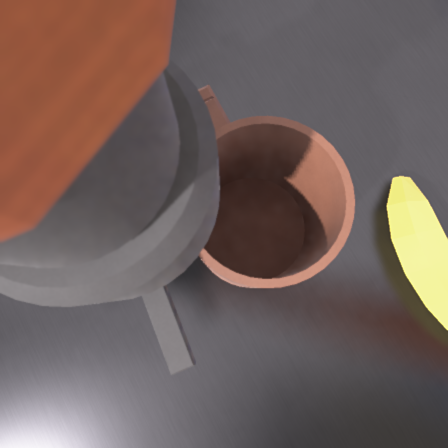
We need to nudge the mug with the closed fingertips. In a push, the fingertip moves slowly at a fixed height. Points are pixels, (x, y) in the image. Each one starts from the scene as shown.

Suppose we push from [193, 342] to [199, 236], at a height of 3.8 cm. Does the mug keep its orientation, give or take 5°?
No.

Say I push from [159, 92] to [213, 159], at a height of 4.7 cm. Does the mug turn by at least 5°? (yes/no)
no

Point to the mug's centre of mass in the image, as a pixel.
[250, 209]

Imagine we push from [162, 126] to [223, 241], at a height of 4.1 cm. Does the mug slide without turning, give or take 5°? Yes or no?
No

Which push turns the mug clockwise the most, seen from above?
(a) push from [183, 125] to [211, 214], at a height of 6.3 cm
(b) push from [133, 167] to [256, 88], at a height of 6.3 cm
(b)
